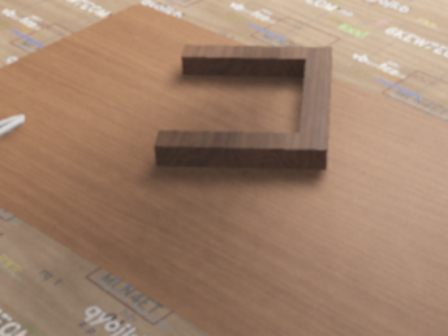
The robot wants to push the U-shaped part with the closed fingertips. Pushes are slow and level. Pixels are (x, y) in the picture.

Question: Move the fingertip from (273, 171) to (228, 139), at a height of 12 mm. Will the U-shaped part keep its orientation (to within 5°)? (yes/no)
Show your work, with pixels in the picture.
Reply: In the picture, it goes mostly left.
The center of mass is at (270, 102).
The push's line passes below the center of mass.
Pushing left, below the center of mass, turns it clockwise.
Answer: no
